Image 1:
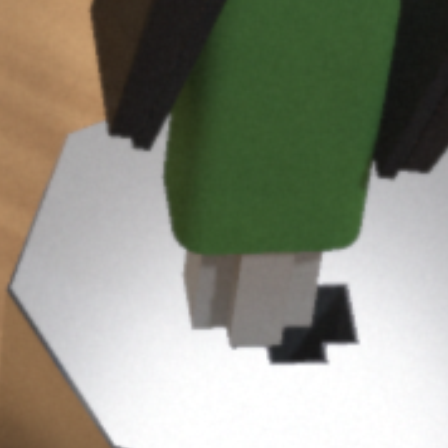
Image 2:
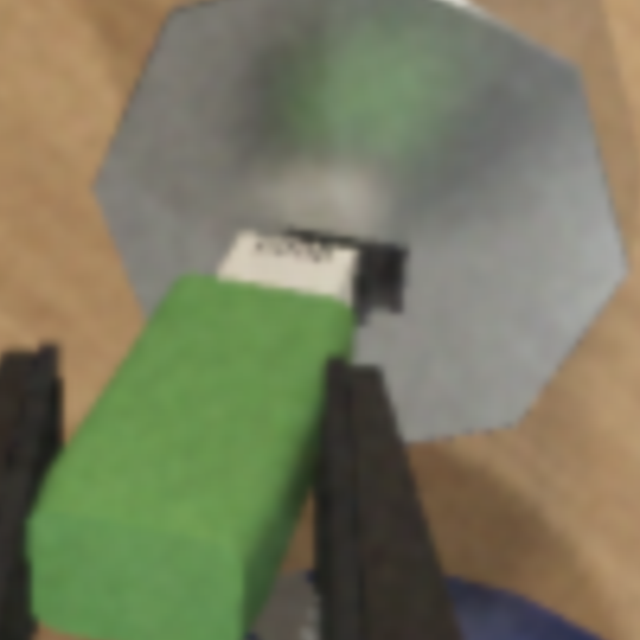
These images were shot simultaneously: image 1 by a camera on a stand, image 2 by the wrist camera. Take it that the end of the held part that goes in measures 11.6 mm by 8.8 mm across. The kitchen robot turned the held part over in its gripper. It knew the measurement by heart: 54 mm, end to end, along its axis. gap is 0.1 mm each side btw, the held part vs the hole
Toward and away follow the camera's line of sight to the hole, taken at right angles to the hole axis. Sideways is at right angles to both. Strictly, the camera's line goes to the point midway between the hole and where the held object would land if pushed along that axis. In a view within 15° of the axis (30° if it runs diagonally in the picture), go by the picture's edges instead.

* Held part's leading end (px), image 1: (246, 302)
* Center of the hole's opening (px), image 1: (289, 316)
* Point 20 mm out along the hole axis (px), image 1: (310, 186)
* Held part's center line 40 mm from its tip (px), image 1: (286, 33)
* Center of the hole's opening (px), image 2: (344, 270)
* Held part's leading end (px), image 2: (297, 270)
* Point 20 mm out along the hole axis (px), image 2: (300, 366)
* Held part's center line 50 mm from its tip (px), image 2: (147, 559)
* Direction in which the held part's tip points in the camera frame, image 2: [0.25, -0.53, 0.81]
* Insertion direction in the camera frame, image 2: [0.25, -0.53, 0.81]
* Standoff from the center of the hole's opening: 2.1 mm
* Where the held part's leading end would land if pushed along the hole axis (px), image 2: (302, 261)
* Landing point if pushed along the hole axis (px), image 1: (244, 315)
